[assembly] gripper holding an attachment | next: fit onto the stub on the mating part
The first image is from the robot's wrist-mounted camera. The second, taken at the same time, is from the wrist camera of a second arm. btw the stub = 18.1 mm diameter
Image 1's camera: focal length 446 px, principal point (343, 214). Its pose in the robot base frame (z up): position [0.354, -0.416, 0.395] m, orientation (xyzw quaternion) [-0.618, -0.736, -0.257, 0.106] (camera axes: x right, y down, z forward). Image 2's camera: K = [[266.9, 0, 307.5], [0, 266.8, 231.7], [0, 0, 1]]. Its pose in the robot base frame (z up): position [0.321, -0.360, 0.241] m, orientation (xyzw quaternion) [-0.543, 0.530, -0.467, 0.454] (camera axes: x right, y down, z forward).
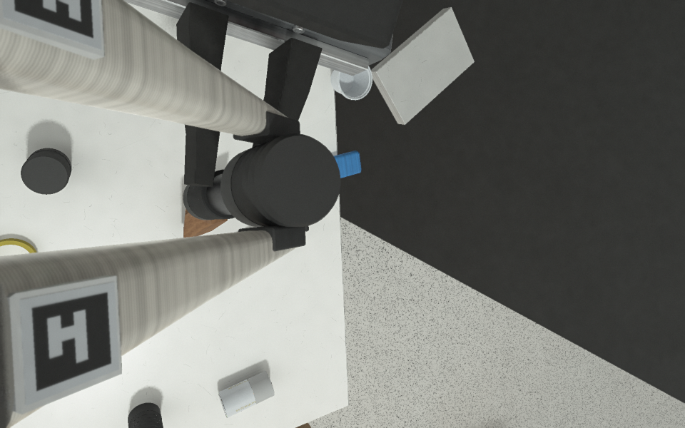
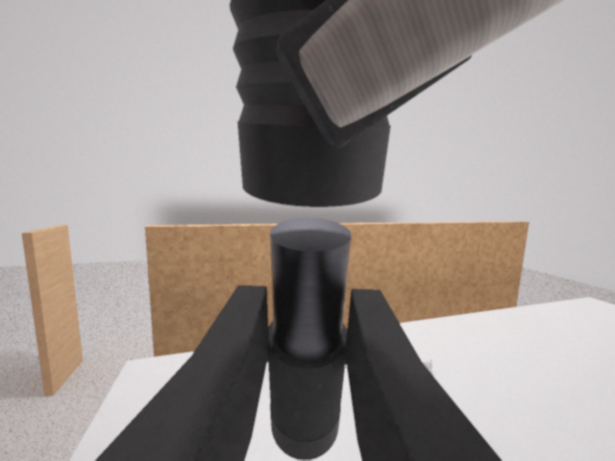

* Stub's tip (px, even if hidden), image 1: (249, 189)
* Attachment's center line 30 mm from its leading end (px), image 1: (293, 181)
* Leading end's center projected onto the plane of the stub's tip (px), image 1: (249, 189)

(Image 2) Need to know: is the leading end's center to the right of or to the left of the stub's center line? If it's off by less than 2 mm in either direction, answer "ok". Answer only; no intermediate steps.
ok

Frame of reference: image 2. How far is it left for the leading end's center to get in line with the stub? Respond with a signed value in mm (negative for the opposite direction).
0.0
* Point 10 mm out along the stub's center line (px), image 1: (258, 188)
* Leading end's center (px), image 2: (312, 185)
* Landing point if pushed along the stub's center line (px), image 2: (310, 232)
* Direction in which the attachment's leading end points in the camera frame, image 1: [-0.51, 0.02, 0.86]

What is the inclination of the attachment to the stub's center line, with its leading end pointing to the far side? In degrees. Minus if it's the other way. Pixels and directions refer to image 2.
0
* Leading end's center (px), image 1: (259, 187)
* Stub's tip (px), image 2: (310, 232)
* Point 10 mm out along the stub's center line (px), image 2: (311, 188)
